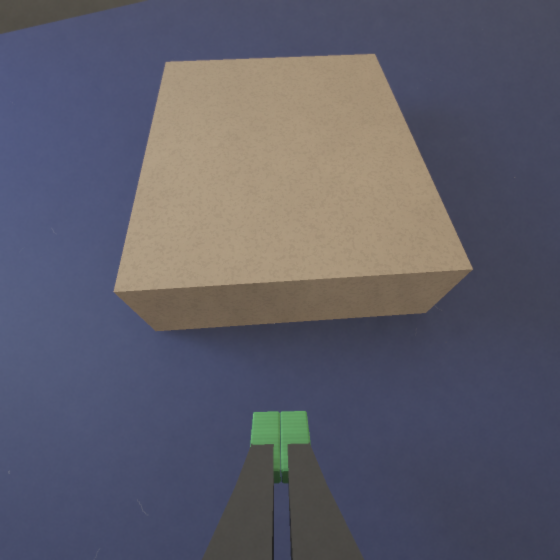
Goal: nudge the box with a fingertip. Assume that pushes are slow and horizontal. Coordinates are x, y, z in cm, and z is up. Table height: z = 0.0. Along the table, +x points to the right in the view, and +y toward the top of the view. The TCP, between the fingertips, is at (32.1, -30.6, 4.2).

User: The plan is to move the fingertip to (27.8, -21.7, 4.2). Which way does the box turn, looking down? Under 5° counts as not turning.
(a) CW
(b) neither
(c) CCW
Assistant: a

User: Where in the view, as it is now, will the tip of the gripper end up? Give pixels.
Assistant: (206, 247)

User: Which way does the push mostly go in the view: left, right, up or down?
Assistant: up
